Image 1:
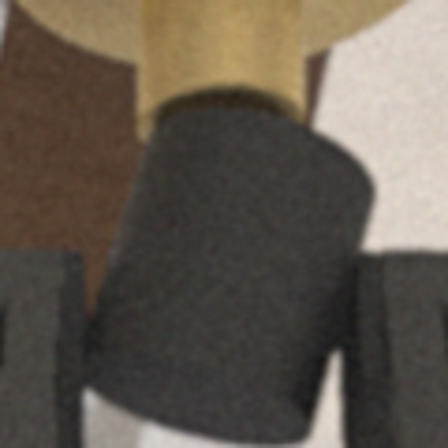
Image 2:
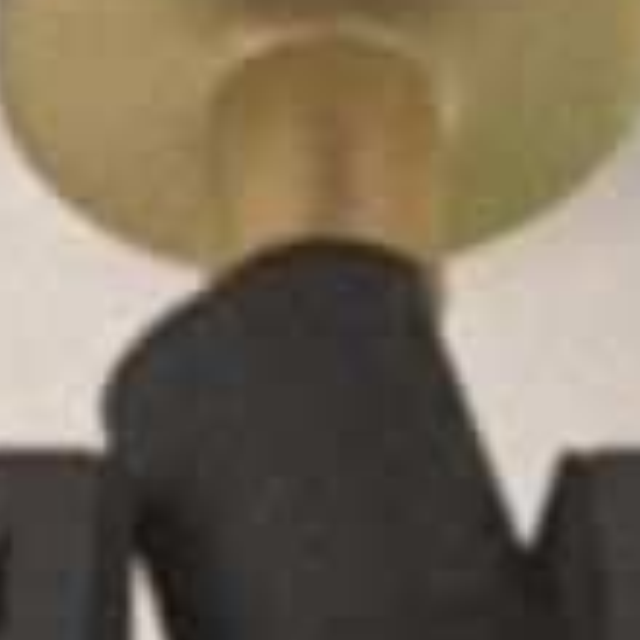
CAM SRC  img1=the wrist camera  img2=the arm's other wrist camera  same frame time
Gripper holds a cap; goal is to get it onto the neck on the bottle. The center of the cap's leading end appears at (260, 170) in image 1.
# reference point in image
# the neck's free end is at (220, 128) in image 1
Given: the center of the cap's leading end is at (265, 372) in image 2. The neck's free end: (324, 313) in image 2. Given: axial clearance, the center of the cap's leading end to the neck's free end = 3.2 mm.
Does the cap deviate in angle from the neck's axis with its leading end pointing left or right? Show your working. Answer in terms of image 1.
Leading end at (260, 170)
10 mm back along its center line: (221, 303)
If it were straight, that would be at (262, 308)
The difference has a component of 41.0 px left
At about 15.36 px/mm, that's 41.0 / 15.36 = 2.7 mm
Its rear end leans asin(2.7 / 10) = 16° that way, so its leading end points right
Final answer: right

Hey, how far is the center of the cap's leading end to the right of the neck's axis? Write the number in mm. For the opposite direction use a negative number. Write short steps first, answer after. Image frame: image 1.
Leading end at (260, 170), neck at (220, 128)
Gap along the axis ≈ 3.2 mm
Pushed straight on, it lands at (260, 127)
Its miss has a component of 39.5 px right
Scale that way ≈ 14.79 px/mm
Offset = 39.5 / 14.79 = 2.7 mm
Final answer: +2.7
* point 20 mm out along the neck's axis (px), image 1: (221, 407)
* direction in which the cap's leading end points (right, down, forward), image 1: [0.30, -0.93, 0.22]
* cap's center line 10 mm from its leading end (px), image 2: (327, 554)
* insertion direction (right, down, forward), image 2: [0.04, -0.91, 0.42]
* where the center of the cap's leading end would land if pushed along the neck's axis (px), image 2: (265, 315)
